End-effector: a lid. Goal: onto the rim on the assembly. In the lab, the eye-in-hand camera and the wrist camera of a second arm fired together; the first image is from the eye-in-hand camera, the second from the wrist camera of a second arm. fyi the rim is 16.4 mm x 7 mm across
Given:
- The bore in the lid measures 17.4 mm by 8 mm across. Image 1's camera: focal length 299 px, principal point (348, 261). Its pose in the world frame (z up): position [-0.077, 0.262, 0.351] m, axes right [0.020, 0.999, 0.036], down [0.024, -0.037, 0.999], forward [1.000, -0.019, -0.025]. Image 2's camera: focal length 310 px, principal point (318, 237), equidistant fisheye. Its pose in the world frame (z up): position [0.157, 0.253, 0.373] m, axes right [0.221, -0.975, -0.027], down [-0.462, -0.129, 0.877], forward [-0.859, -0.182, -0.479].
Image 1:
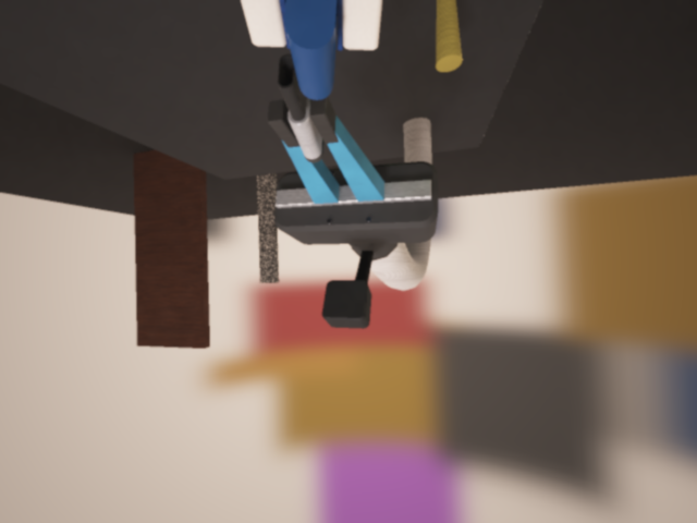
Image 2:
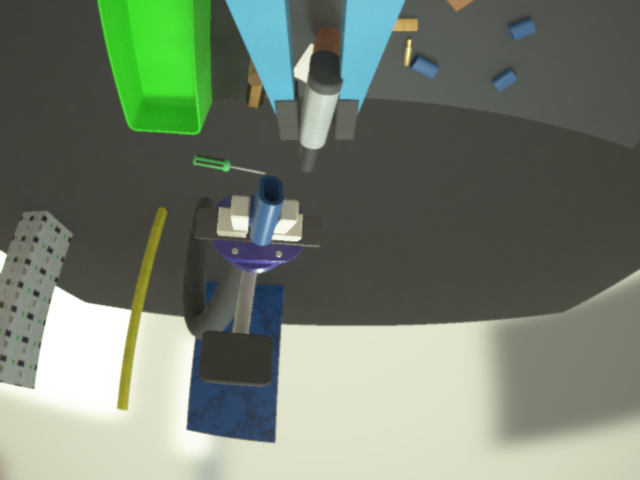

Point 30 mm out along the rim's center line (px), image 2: (300, 186)
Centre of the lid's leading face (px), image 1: (317, 67)
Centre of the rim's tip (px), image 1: (286, 70)
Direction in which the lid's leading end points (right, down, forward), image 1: [-0.06, -0.15, 0.99]
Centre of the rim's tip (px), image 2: (306, 157)
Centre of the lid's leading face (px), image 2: (271, 189)

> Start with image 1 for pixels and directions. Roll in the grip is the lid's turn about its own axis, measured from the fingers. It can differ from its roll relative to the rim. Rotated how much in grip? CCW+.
-3°

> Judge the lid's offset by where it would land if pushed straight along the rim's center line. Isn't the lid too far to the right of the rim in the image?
Yes

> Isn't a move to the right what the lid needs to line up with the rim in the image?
No

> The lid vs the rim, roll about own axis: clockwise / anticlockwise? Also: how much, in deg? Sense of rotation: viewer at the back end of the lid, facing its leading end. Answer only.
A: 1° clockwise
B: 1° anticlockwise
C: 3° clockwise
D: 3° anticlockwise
C

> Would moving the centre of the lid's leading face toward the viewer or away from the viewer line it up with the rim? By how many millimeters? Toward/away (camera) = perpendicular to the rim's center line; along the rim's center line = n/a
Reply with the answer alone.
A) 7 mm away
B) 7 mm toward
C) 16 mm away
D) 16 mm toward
C

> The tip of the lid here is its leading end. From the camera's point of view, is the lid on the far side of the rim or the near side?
The near side
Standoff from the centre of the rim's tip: 13 mm
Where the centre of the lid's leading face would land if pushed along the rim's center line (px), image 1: (323, 94)

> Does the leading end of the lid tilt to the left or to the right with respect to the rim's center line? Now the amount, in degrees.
3° left
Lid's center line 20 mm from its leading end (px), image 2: (264, 215)
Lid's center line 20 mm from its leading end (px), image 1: (314, 34)

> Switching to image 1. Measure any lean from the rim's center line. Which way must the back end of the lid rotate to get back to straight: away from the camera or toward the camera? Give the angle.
Away from the camera, 20°

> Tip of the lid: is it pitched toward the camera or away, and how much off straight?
Away, 20°
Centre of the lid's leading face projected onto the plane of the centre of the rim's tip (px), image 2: (271, 176)

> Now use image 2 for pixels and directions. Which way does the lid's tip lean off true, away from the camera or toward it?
Away
